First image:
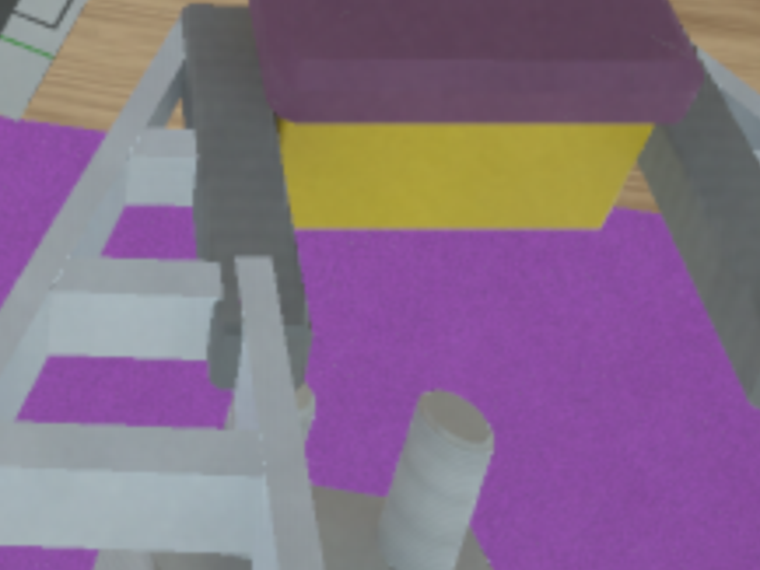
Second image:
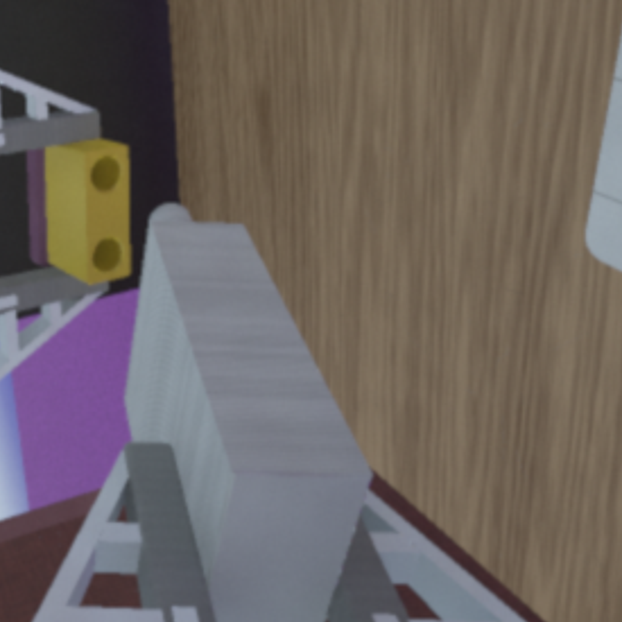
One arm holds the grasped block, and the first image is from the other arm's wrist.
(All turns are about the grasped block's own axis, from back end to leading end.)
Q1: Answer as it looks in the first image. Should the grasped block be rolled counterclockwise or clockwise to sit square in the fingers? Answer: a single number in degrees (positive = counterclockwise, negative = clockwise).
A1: 0

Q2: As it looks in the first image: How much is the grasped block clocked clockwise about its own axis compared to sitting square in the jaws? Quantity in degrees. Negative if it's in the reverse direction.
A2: 0
